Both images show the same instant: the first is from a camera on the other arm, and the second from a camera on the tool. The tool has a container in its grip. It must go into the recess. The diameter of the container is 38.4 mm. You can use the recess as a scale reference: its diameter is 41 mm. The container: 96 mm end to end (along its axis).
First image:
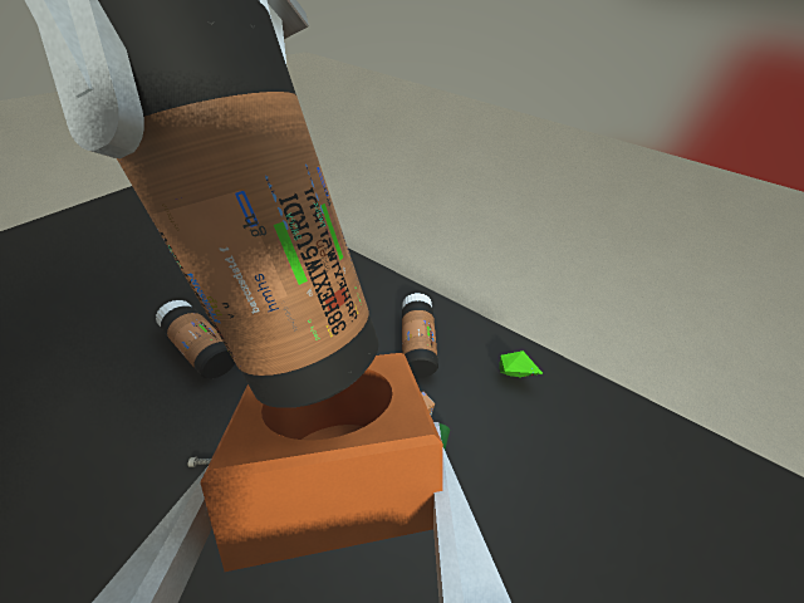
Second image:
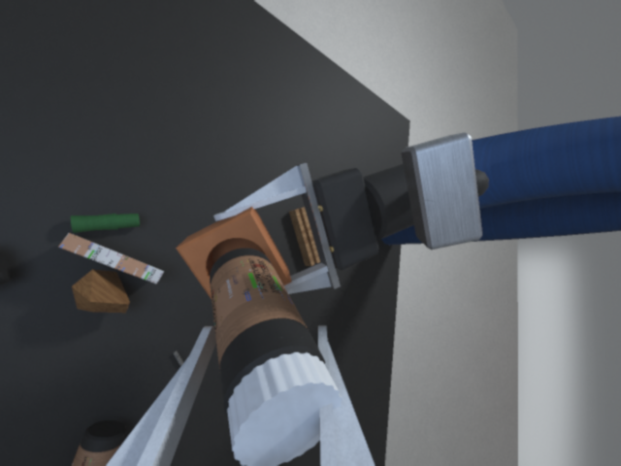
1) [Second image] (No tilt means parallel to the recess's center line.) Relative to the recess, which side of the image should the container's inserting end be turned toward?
Right
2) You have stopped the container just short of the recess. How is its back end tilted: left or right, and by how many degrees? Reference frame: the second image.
Right, 14°
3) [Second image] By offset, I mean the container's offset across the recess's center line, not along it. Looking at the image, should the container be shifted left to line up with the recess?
Yes
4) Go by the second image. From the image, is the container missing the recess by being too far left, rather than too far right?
No
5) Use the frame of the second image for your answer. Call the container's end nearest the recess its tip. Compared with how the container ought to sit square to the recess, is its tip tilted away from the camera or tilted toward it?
Toward it
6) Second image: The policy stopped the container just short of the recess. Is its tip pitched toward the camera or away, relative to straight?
Its tip is pitched toward the camera.
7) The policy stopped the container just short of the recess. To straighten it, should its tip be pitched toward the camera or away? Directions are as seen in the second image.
Its tip should be pitched away from the camera.
